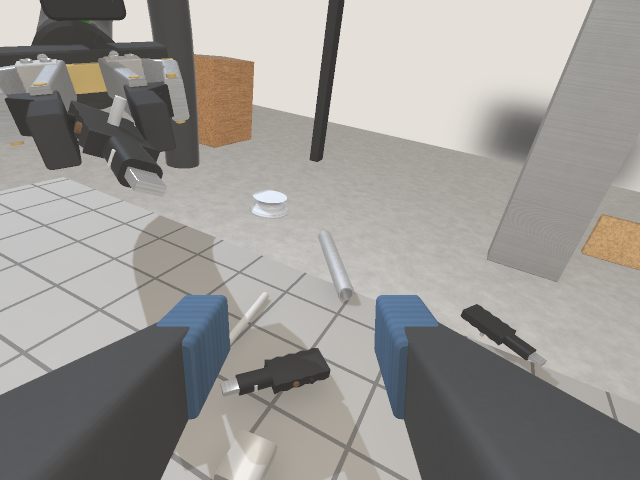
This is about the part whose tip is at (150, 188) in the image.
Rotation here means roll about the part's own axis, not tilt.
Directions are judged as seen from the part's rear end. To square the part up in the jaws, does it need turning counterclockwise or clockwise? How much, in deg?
30° clockwise
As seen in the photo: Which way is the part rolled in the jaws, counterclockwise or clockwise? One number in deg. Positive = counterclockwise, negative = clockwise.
-30
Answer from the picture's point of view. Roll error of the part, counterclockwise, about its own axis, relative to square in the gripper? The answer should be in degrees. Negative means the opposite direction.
-30
